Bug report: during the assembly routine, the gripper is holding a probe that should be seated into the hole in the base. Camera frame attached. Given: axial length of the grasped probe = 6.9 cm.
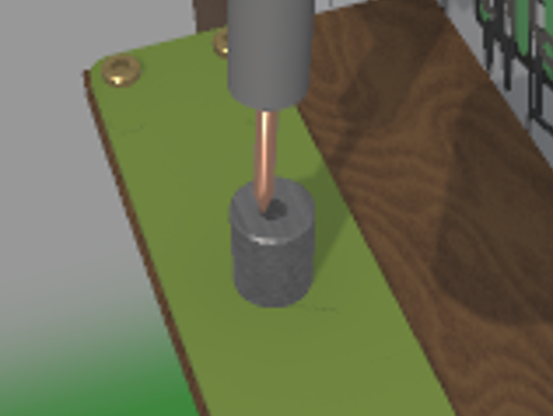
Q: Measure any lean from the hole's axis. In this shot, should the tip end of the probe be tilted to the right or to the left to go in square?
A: It should be tilted to the right.

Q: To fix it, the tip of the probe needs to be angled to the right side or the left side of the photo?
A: It needs to be angled to the right side.

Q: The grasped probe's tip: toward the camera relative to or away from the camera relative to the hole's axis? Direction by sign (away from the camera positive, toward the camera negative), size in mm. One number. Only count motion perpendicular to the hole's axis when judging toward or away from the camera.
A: -0.8

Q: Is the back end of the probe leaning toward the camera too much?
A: No

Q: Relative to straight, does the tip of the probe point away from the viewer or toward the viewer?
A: toward
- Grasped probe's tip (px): [262, 211]
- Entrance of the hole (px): [272, 207]
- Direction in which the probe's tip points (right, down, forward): [-0.04, 0.78, 0.62]
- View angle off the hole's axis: 38°

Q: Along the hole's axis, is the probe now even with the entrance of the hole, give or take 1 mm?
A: Yes
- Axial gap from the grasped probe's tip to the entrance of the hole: 0.2 mm
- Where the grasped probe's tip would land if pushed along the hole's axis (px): [262, 212]
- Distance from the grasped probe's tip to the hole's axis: 1.6 mm
